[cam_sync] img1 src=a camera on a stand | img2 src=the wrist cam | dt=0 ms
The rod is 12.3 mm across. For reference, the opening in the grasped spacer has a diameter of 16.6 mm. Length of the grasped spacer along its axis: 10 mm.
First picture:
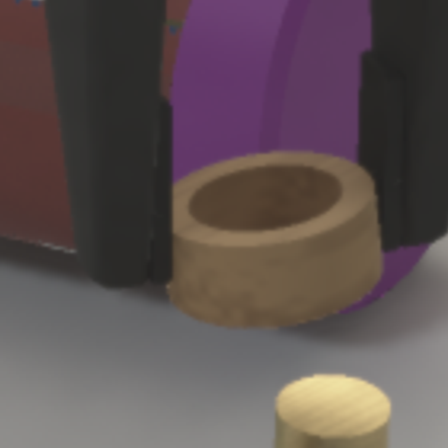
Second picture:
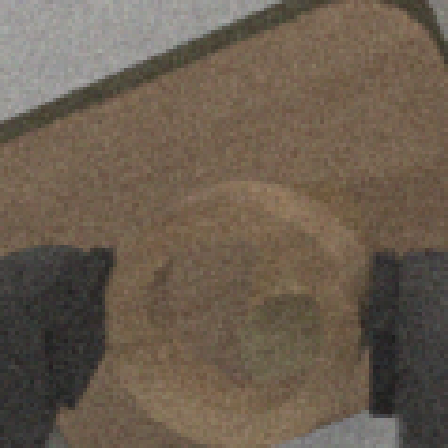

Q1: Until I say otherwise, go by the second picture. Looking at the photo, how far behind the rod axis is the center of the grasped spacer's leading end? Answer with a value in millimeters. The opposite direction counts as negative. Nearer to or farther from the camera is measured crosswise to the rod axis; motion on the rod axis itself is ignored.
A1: -9
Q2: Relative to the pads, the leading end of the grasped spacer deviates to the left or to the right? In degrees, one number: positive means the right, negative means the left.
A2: 7
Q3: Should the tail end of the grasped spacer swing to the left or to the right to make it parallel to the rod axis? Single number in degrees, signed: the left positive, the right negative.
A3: -8
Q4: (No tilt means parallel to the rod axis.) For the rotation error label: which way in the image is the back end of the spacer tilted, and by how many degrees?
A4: Left, 8°
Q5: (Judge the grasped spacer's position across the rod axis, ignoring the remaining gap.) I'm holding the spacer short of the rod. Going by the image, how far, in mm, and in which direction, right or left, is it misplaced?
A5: 5 mm, left
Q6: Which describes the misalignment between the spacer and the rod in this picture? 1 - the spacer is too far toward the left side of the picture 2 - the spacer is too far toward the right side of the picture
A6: 1
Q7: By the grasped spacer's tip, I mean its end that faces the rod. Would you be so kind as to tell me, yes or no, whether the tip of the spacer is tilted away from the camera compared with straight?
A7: Yes
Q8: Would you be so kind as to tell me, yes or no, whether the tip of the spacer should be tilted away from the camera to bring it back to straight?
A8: No
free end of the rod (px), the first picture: [333, 405]
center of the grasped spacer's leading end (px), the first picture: [275, 279]
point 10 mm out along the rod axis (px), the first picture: [338, 325]
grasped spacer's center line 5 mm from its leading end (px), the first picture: [270, 237]
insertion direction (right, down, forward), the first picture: [-0.08, 0.90, 0.43]
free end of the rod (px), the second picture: [299, 346]
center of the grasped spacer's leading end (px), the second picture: [253, 299]
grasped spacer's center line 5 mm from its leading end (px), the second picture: [241, 314]
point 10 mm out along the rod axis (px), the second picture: [293, 389]
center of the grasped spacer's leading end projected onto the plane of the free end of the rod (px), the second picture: [262, 258]
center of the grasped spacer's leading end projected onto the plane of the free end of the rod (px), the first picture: [271, 363]
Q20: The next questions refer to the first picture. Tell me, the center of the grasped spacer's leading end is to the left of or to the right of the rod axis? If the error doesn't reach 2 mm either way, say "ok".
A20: left
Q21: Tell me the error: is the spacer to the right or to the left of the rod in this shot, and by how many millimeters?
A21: To the left, 7 millimeters
